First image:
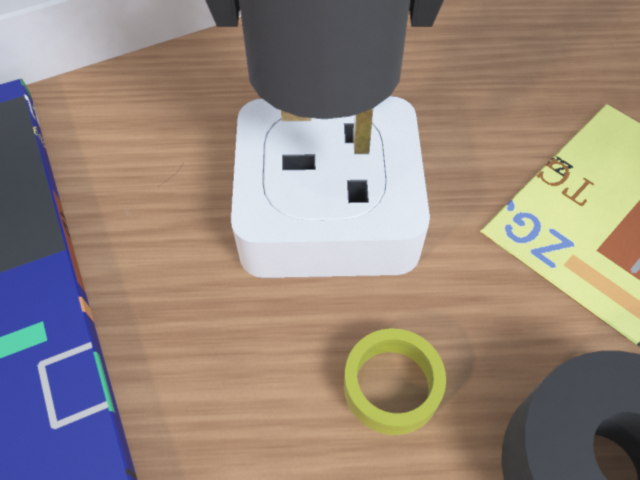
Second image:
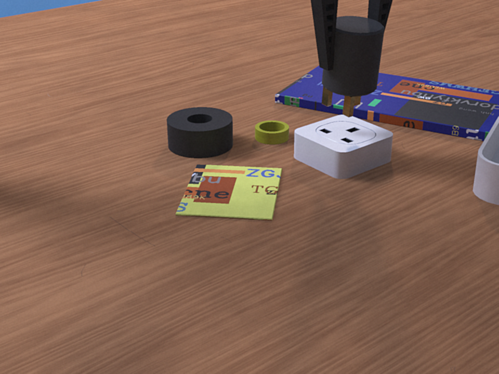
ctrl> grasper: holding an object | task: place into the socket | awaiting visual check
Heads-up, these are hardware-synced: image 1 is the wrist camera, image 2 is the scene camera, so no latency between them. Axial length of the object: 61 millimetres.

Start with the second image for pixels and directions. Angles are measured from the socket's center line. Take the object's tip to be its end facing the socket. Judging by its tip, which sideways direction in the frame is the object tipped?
Left

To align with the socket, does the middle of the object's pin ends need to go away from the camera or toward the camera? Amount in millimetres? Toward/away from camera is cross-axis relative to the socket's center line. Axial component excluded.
0.1 mm toward

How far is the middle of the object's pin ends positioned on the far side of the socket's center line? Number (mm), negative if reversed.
0.1
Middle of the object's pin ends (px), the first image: [324, 117]
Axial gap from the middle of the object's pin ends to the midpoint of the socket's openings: 19.3 mm
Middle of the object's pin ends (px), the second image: [346, 107]
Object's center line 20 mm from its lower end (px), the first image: [324, 55]

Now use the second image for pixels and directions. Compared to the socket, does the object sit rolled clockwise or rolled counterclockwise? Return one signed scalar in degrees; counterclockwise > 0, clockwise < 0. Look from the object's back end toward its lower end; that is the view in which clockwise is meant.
-1.4

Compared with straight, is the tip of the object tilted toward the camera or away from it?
The tip is tilted 2.9° away from the camera.

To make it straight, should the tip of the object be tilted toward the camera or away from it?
The tip should be tilted 2.9° toward the camera.
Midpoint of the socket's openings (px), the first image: [323, 161]
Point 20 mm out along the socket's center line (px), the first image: [323, 114]
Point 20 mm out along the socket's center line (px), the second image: [347, 106]
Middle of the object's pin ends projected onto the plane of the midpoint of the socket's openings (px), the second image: [345, 132]
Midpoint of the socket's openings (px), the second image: [345, 132]
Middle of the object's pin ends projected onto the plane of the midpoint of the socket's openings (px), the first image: [324, 162]
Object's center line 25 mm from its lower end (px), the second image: [350, 74]
